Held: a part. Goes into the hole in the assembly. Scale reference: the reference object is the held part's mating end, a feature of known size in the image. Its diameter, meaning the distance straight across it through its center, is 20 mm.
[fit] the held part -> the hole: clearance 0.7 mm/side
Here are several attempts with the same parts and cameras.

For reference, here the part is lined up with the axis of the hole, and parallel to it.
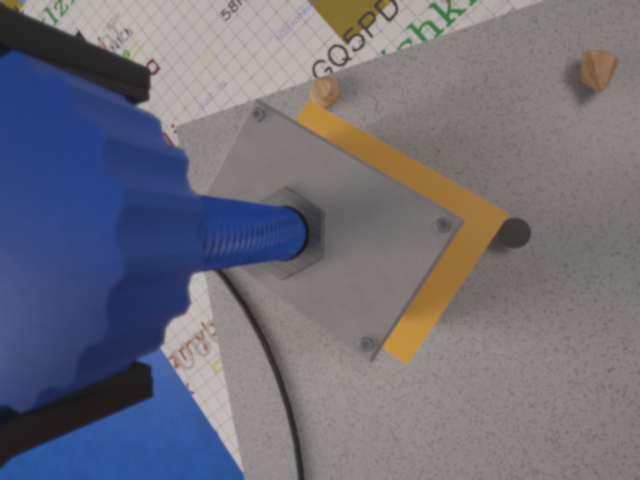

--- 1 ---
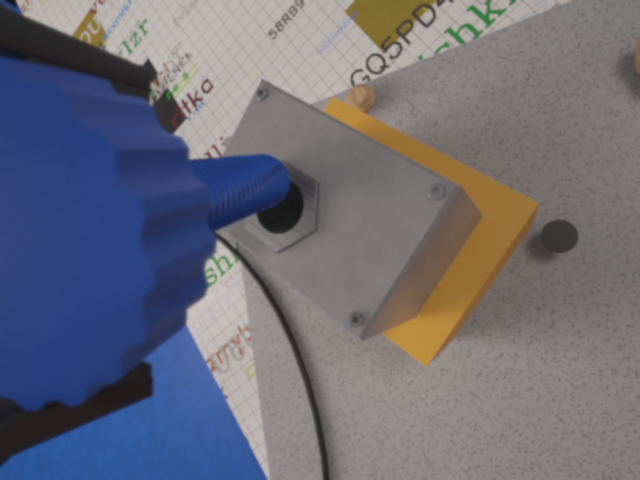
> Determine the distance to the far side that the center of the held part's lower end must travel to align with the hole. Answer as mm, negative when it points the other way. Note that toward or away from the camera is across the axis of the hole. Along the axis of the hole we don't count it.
-5.9
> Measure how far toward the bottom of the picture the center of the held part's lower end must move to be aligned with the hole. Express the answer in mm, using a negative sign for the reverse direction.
7.6
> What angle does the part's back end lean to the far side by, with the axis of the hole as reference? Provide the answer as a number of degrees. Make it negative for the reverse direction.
-18
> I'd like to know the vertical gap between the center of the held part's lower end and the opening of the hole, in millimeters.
4.8

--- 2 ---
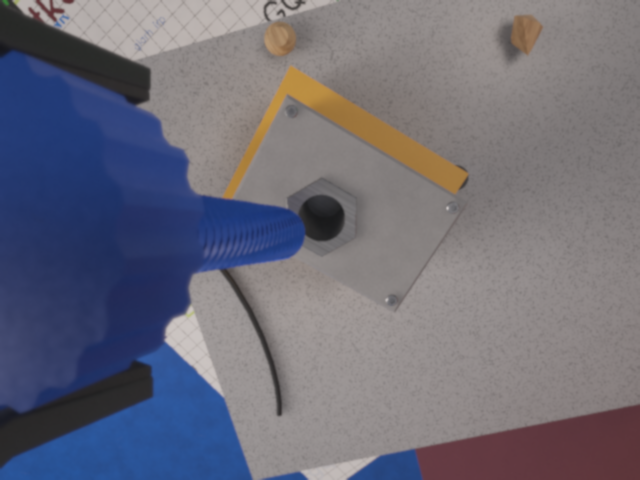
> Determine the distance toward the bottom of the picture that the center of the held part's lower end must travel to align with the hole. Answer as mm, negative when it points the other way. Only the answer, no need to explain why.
-0.2
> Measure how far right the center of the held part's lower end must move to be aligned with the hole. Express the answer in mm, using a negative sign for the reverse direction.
14.1
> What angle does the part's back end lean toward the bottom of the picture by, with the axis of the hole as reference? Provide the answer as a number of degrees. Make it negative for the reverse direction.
-12
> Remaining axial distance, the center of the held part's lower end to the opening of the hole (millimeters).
Can't tell exactly when looking along the axis: probably 25 to 44 mm. A side view would settle it.

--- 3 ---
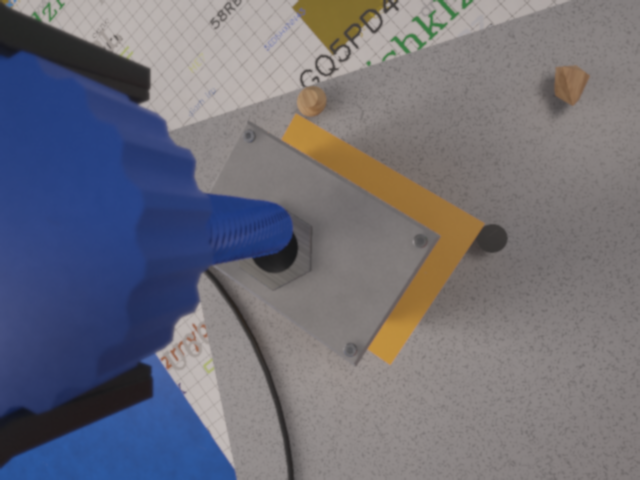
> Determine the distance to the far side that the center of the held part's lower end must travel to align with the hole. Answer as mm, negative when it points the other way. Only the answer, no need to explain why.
3.4
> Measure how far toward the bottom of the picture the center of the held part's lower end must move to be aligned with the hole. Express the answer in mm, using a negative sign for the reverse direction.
7.8
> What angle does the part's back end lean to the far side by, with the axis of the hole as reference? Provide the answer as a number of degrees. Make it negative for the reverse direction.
-2
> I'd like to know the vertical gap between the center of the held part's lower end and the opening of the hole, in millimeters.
11.8

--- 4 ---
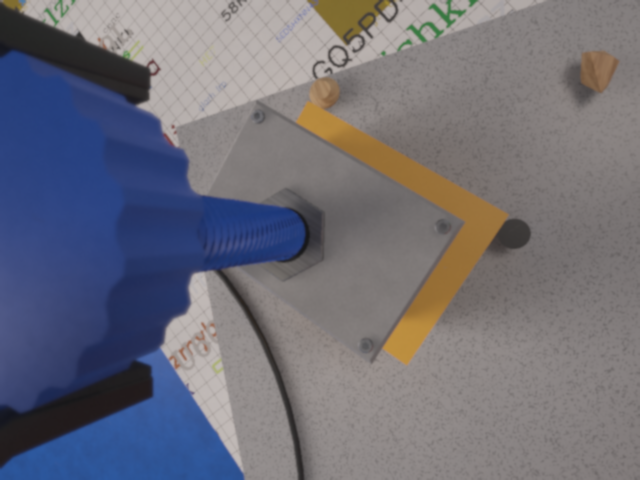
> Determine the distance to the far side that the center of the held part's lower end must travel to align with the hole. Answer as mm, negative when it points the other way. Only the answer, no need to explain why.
0.0
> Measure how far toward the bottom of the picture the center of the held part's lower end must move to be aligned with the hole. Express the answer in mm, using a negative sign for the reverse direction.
0.5
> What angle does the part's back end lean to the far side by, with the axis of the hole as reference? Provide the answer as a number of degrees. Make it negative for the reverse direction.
0
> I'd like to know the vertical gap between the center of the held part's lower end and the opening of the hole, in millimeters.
2.1

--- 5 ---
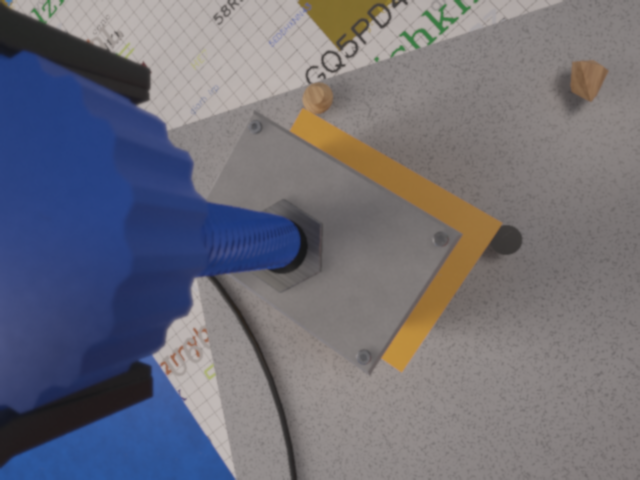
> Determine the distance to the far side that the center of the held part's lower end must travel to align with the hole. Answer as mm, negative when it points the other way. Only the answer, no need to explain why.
-1.2
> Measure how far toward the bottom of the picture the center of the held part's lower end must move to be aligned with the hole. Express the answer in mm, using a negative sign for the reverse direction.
1.9
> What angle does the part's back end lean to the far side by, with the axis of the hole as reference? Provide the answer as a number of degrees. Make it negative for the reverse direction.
0
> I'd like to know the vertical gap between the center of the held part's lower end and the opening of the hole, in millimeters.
1.4

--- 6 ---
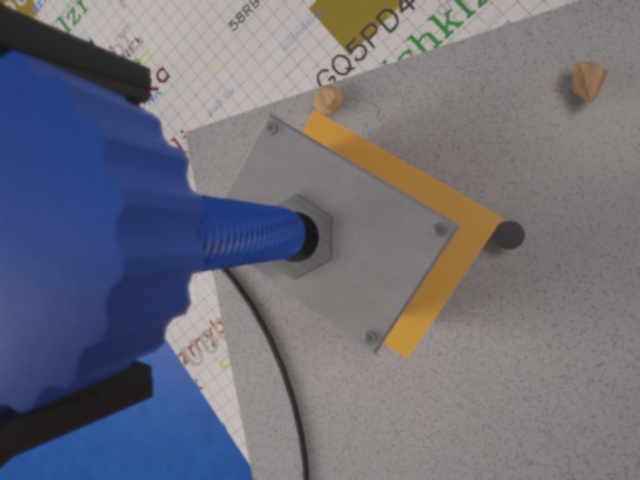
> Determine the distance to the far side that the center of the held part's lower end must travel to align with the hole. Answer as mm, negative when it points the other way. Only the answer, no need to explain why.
1.2
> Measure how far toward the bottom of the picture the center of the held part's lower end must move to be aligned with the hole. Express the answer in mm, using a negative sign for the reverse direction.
1.4
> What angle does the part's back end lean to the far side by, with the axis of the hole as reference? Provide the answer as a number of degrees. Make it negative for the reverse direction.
0
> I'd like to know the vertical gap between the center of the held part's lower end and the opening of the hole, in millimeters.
17.3

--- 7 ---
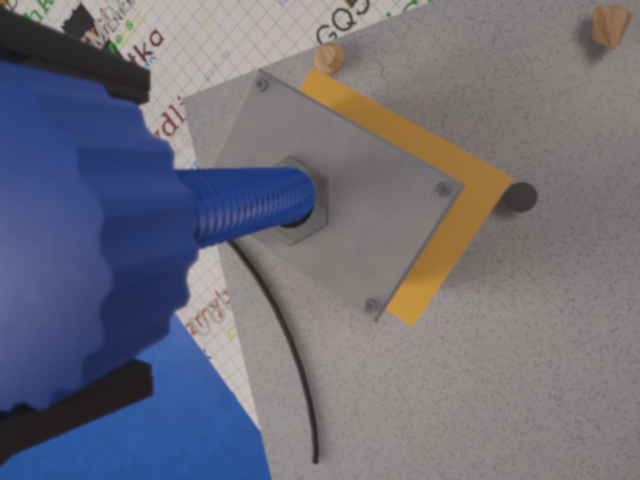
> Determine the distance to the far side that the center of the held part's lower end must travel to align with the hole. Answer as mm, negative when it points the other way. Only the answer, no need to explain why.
4.4
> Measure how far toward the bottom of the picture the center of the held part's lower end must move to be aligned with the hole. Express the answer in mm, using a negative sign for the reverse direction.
2.9
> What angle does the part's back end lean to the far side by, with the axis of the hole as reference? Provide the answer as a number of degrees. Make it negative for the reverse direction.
1
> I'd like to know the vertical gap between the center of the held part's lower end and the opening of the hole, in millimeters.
8.2
